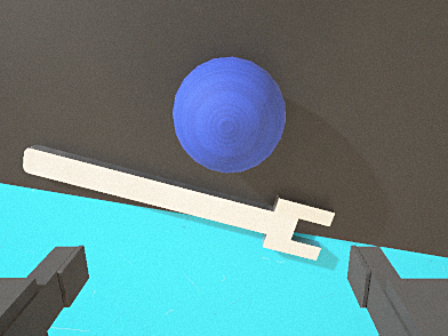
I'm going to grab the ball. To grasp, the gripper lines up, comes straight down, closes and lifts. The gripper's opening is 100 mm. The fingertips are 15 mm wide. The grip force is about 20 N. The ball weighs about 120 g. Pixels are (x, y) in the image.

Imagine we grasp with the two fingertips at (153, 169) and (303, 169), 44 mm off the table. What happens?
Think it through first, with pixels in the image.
Way in: clear.
The fingers overlap it by 17 mm from their tips.
They only catch its edge, so the first finger pushes it aside.
Answer: A finger catches its edge, and pushes it aside.
